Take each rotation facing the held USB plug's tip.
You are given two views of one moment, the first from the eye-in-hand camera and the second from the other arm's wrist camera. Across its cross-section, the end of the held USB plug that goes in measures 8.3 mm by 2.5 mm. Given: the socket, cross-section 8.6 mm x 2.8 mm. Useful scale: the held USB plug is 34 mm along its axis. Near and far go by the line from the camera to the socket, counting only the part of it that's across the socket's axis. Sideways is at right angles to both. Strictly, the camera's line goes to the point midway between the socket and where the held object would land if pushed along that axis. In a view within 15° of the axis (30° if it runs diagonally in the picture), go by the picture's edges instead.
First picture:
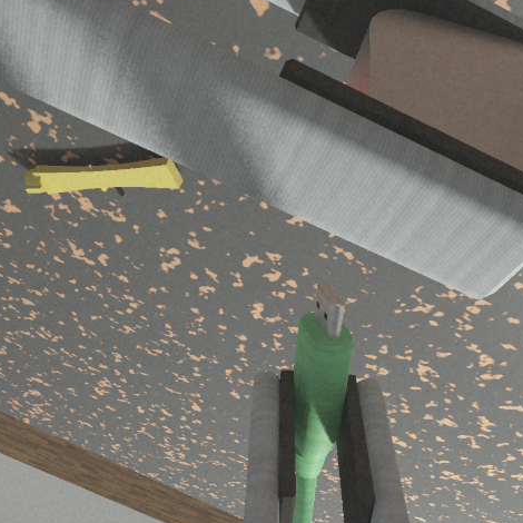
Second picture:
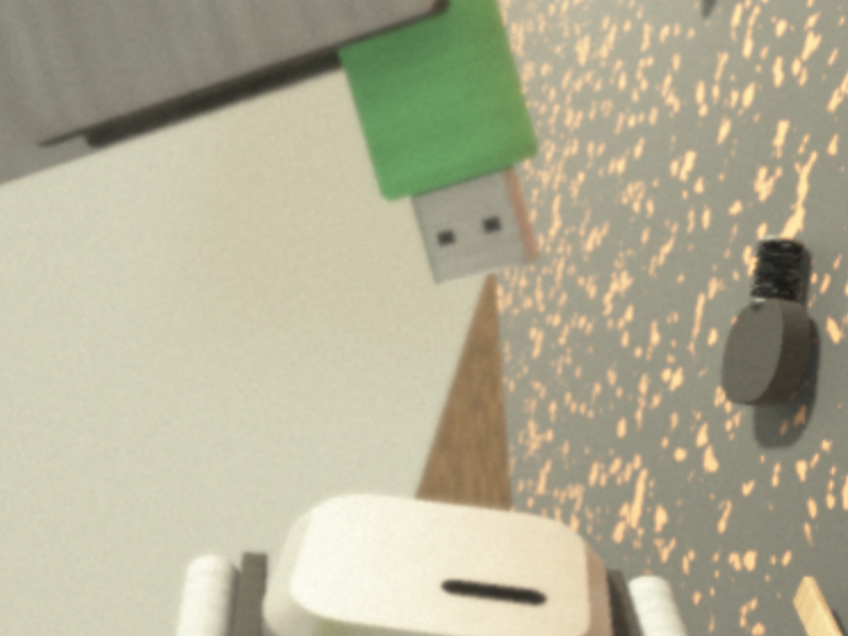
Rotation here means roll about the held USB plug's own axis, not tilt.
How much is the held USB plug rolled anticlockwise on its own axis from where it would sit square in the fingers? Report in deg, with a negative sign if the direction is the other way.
17.7
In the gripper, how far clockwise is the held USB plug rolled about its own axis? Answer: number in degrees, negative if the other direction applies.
-17.7
